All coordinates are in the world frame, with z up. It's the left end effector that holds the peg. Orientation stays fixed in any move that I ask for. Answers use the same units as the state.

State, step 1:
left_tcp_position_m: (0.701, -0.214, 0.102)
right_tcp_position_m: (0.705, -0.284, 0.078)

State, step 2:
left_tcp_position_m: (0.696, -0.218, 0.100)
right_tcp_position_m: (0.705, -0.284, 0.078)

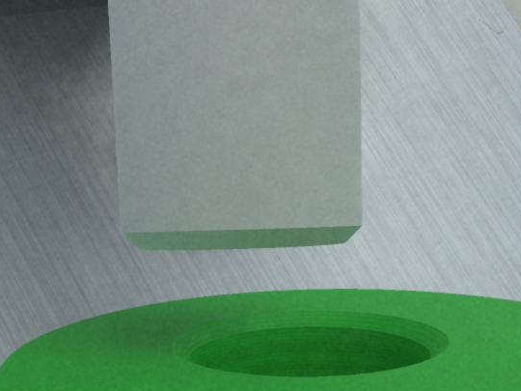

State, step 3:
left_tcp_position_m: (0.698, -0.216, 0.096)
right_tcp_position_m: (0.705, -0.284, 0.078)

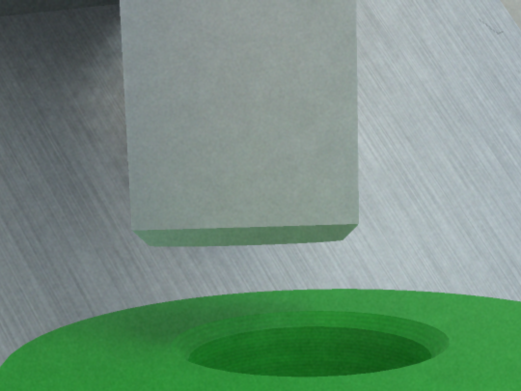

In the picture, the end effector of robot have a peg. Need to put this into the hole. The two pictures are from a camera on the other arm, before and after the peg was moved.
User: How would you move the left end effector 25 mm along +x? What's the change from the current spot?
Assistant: (0.025, 0.000, 0.000)

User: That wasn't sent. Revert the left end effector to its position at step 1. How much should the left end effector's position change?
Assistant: (0.003, 0.002, 0.006)
